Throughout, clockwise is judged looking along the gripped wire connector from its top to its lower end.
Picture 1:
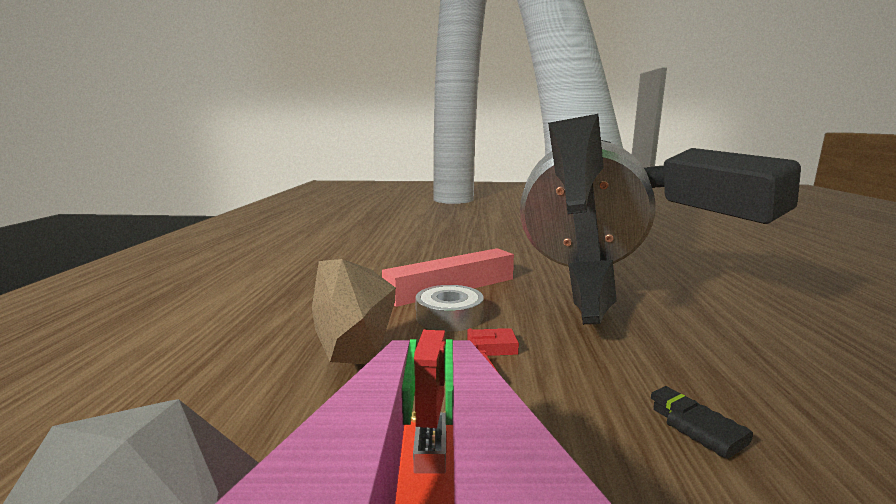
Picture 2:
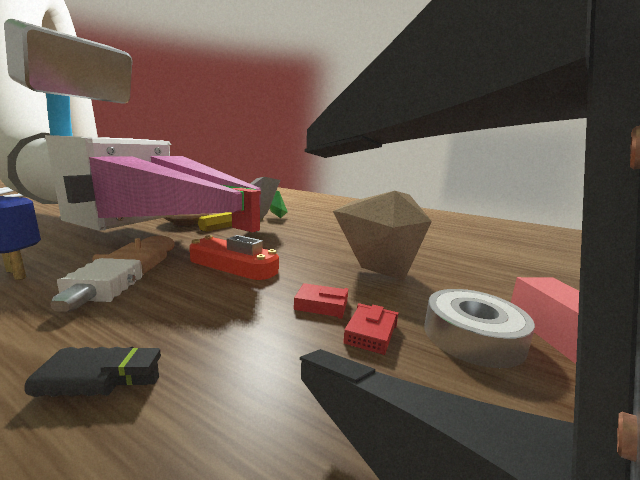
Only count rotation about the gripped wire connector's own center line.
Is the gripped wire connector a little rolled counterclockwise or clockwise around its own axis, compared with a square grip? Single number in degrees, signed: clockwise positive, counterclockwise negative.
7
